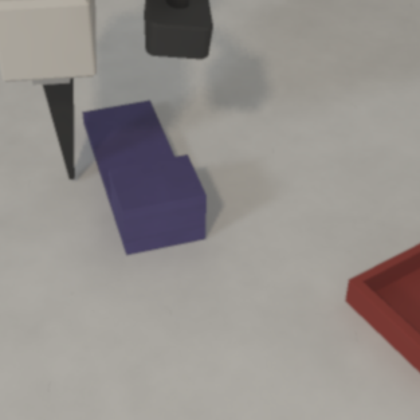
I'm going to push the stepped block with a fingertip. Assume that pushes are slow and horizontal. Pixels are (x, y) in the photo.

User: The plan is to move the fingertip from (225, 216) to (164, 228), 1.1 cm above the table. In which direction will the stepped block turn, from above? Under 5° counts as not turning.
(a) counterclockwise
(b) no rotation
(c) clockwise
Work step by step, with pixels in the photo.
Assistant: In the photo, it goes mostly left.
The center of mass is at (146, 181).
The push's line passes below the center of mass.
Pushing left, below the center of mass, turns it clockwise.
Answer: c
